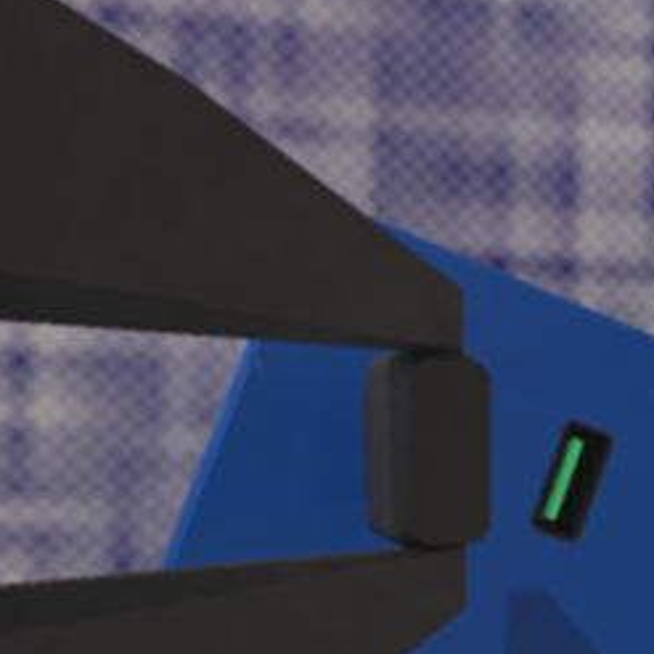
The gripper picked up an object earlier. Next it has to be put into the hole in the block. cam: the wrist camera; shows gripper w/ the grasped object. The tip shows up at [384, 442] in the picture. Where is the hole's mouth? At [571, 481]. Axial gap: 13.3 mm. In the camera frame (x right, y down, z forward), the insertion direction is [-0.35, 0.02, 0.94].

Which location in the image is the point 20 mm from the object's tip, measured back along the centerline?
[423, 448]
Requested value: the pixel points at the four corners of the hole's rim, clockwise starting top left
[570, 423], [609, 438], [573, 539], [533, 524]
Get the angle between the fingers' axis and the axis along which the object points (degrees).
39
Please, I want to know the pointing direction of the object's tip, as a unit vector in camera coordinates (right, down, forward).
[-0.38, -0.03, 0.92]
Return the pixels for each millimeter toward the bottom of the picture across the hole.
8.6
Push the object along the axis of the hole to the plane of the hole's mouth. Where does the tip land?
[367, 445]
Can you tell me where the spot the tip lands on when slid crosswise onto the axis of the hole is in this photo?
[601, 480]
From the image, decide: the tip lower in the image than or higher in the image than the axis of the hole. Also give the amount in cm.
0.39 cm higher
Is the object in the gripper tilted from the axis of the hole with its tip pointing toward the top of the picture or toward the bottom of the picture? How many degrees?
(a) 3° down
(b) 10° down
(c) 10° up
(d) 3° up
d
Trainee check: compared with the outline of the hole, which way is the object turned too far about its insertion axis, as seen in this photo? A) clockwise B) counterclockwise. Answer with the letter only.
B
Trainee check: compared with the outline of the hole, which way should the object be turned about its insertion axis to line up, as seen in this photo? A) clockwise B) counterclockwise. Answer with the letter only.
A
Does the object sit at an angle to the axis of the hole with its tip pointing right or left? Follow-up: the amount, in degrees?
2° left
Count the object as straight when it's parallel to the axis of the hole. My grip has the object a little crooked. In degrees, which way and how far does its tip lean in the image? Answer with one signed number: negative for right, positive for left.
2°
